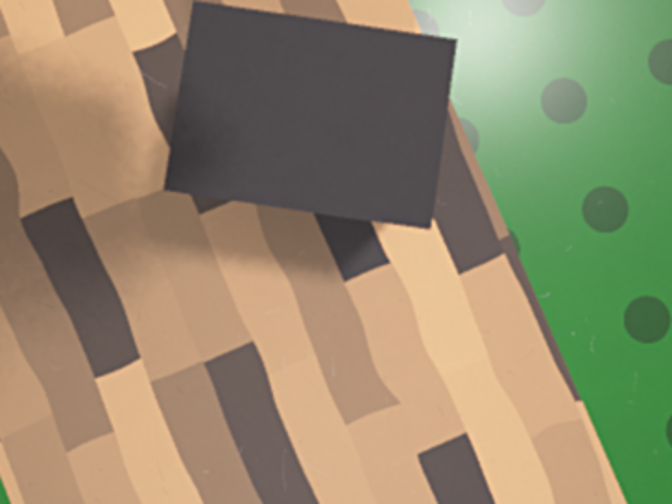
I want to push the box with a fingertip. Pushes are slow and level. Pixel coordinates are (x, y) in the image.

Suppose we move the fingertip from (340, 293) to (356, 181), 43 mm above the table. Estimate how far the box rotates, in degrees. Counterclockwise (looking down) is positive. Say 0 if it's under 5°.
10
